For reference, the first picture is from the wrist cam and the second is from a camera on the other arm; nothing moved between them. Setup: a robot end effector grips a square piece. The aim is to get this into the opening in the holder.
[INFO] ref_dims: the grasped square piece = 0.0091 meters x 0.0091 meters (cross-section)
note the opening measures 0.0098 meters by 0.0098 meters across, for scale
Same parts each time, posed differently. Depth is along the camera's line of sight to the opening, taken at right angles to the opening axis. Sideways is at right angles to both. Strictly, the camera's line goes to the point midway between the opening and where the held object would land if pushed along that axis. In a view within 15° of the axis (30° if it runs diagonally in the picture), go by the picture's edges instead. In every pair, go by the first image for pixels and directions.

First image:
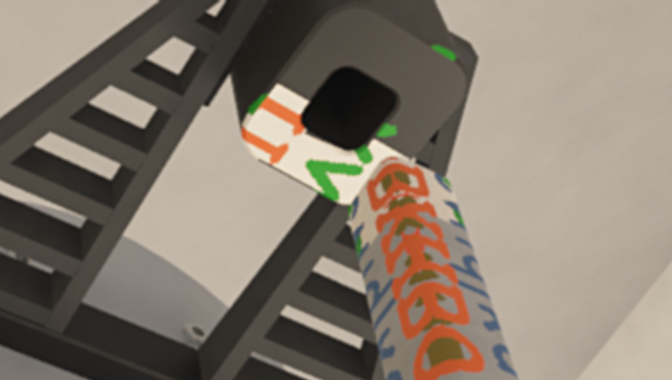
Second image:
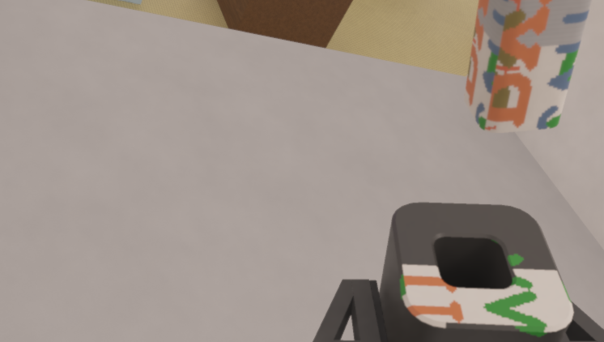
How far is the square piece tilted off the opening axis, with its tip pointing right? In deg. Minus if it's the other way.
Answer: 1

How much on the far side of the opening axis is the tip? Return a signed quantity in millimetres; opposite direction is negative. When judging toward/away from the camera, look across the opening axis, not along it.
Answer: -2
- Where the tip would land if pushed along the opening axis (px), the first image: [363, 94]
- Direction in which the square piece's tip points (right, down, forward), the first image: [0.02, -0.65, 0.76]

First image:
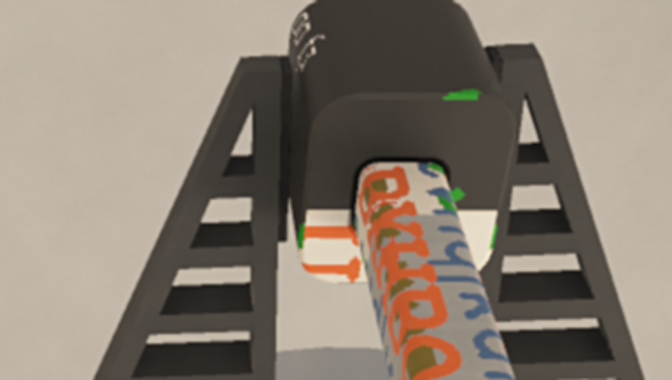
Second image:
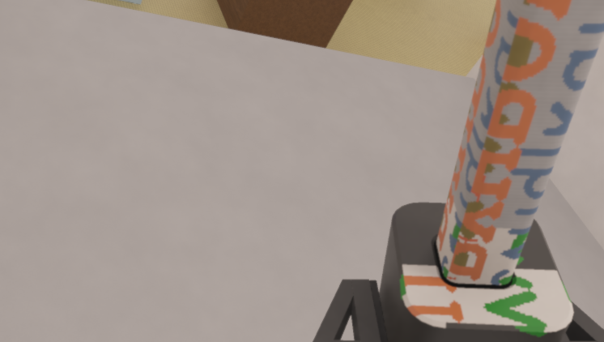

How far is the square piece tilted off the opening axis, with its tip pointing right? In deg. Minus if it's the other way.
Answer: 0

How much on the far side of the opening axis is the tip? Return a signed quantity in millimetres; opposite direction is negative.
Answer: 0
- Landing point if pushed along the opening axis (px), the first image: [398, 199]
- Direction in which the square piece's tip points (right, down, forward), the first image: [0.02, -0.65, 0.76]

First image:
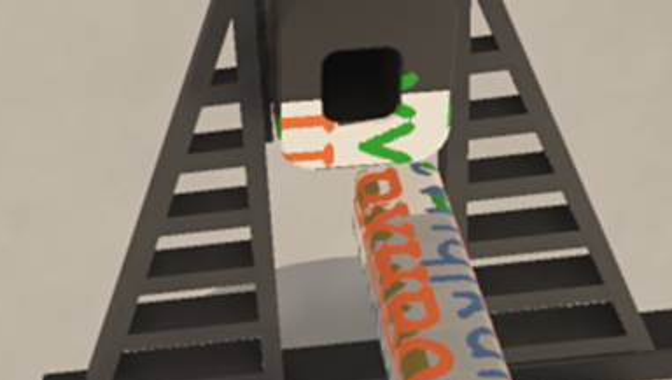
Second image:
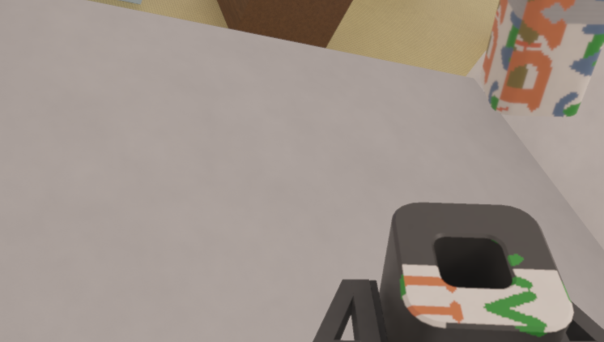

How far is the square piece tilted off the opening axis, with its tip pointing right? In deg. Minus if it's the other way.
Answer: 0

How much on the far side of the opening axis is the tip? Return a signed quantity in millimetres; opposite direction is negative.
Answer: 0
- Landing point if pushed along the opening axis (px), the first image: [362, 88]
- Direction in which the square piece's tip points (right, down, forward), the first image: [0.01, -0.65, 0.76]

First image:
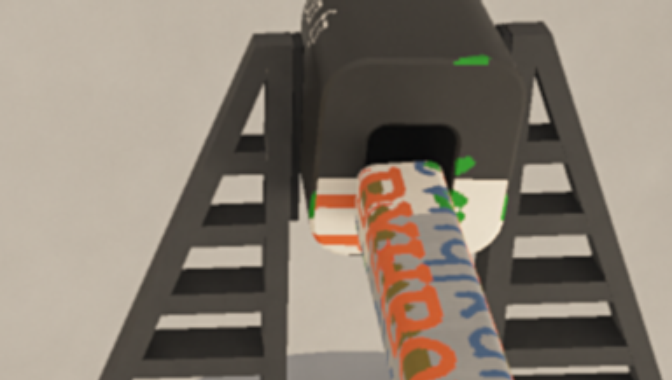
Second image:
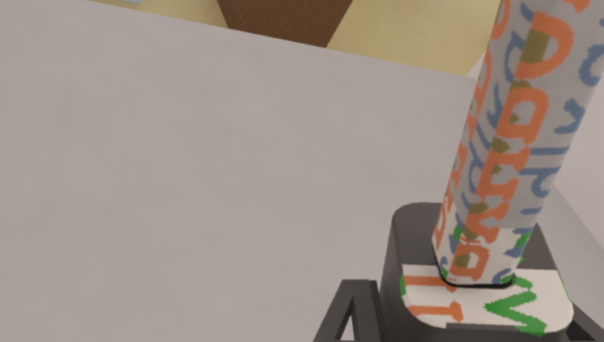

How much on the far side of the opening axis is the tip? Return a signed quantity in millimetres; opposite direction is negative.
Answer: 2
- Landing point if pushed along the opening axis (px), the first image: [394, 186]
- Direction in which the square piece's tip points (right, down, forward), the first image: [0.02, -0.65, 0.76]

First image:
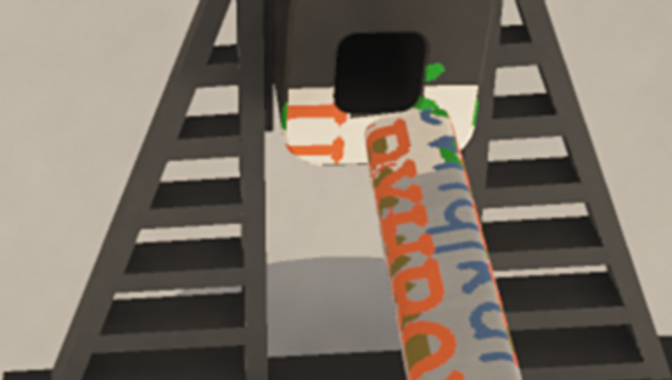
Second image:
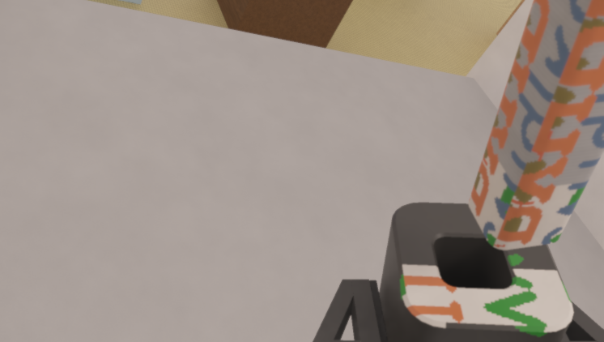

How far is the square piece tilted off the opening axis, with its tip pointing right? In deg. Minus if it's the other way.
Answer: 2

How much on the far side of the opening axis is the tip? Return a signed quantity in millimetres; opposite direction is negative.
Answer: 4
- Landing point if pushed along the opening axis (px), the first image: [395, 100]
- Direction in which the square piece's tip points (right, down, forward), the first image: [0.02, -0.73, 0.68]

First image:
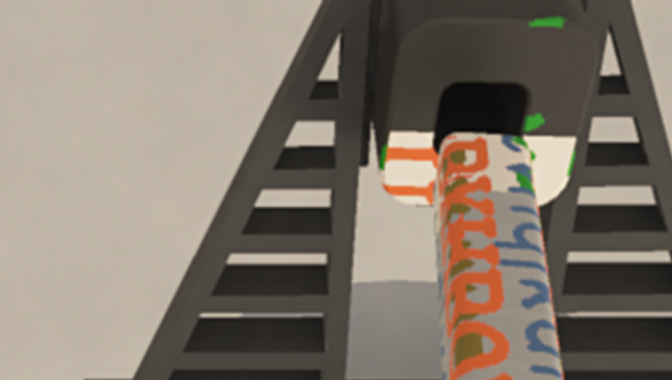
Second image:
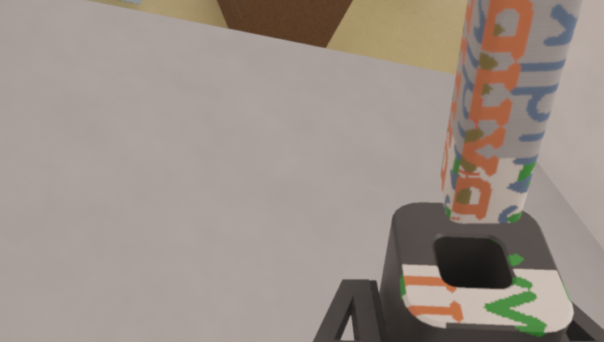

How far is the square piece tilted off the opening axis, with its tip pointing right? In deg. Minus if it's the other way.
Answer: 4

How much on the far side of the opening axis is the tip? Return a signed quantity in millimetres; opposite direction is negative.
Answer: -1
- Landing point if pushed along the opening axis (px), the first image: [467, 119]
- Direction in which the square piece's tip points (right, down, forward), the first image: [0.14, -0.69, 0.71]
